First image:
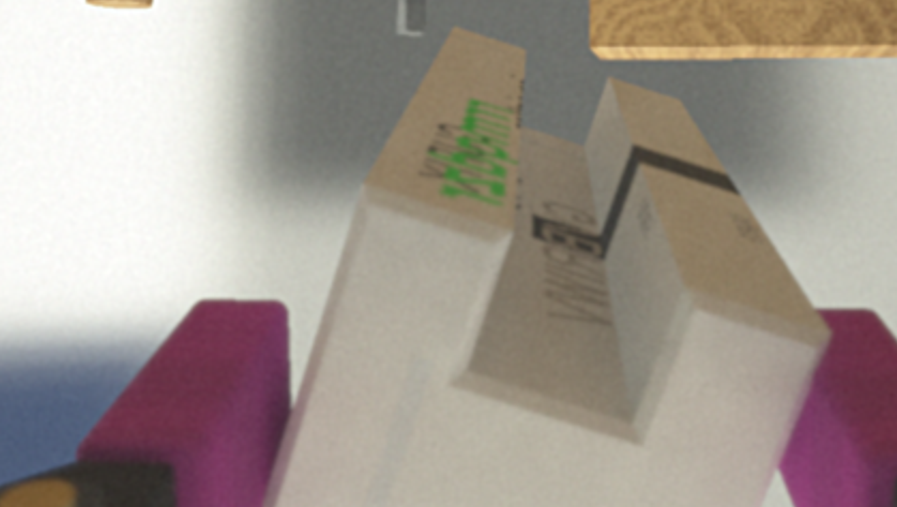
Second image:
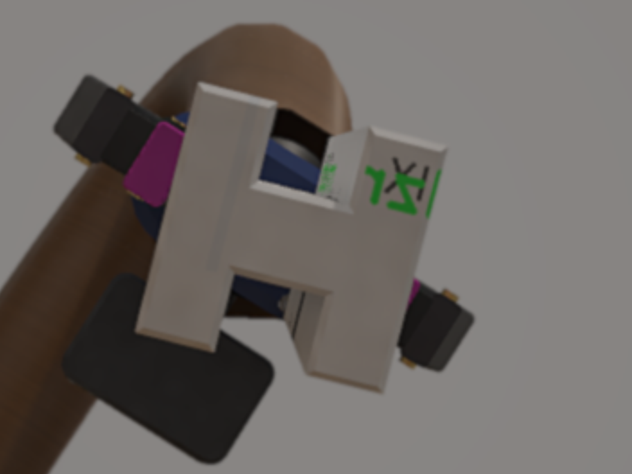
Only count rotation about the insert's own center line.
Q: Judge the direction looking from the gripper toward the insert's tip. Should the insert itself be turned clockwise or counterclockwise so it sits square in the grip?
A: Counterclockwise

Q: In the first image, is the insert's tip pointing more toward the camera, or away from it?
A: Away
